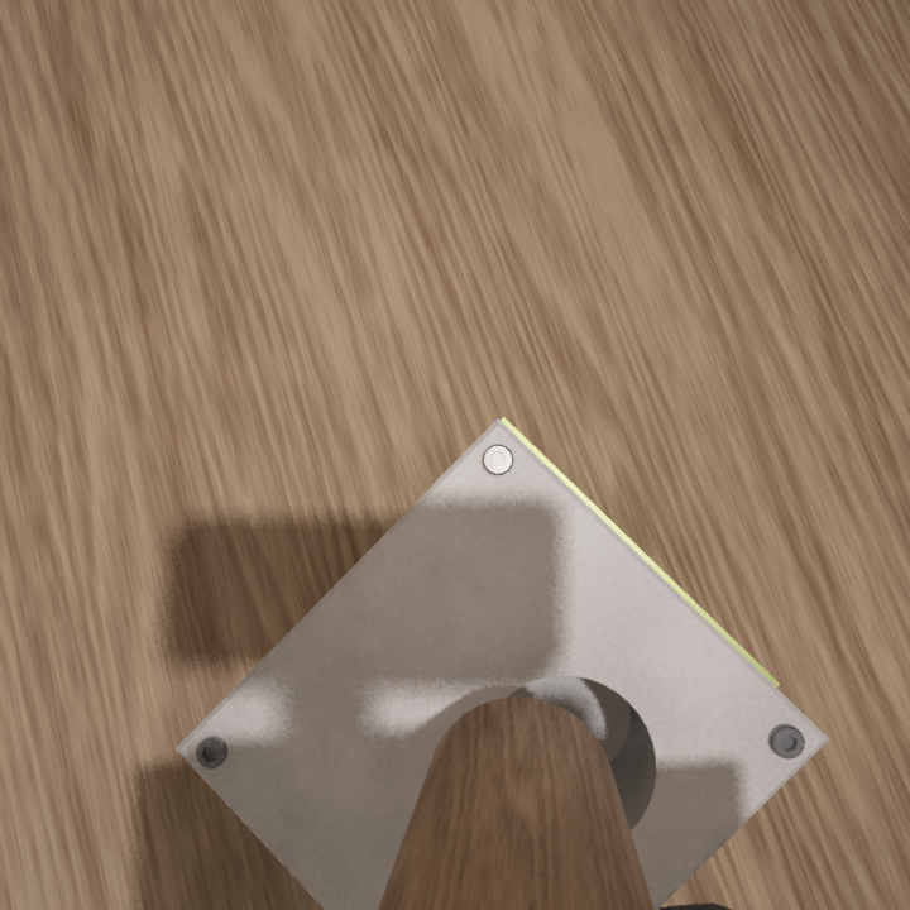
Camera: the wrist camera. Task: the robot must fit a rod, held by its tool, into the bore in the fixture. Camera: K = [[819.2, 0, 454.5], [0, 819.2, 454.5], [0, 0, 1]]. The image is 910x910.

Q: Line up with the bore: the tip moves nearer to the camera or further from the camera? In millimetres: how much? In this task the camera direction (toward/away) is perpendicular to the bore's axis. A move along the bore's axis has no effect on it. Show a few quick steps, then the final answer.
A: Tip at (520, 791), bore at (566, 764)
Gap along the axis ≈ 15.4 mm
Pushed straight in, it lands at (520, 760)
Its miss has a component of 5.9 px nearer to the camera
Scale that way ≈ 5.69 px/mm
Offset = 5.9 / 5.69 = 1.0 mm
So: further, 1.0 mm

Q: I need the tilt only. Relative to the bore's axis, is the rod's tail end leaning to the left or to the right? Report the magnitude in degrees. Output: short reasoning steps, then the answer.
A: Tip at (520, 791)
30 mm back along its center line: (518, 879)
If it were straight, that would be at (518, 879)
The difference has a component of 0.0 px to the right
At about 8.06 px/mm, that's 0.0 / 8.06 = 0.0 mm
Its tail end leans asin(0.0 / 30) = 0° that way
So: 0 degrees

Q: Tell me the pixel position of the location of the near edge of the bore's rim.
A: (561, 675)

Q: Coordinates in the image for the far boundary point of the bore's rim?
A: (572, 855)

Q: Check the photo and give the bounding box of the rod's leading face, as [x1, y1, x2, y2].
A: [428, 697, 614, 886]

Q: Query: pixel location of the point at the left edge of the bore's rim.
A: (478, 767)

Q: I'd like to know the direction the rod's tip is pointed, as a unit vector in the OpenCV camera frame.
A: [0.09, 0.05, 1.00]

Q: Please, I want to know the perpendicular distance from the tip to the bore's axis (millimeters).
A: 8.1 mm
